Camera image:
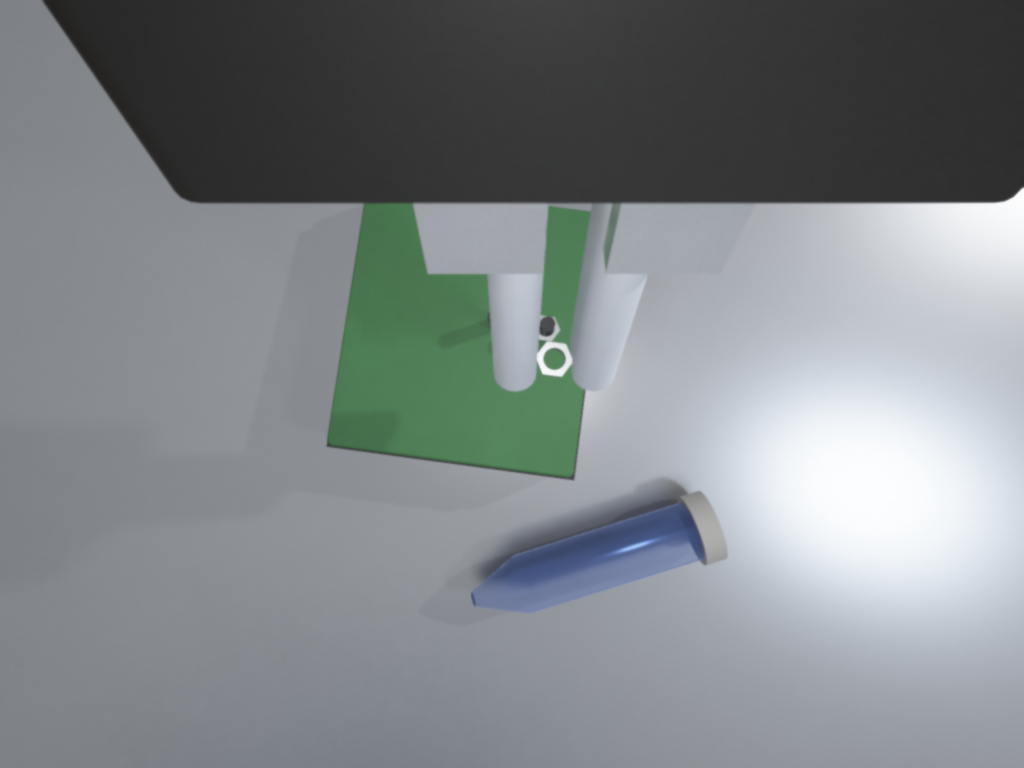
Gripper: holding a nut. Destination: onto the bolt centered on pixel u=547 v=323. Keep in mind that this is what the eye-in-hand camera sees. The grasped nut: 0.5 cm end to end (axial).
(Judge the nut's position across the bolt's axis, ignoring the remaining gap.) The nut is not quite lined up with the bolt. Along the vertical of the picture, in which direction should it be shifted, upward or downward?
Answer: Upward

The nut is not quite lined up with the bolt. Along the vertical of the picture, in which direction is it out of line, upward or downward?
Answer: Downward

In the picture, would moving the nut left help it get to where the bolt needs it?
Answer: No

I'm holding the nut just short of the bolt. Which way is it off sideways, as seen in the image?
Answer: Left.

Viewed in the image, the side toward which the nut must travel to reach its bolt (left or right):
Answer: Right
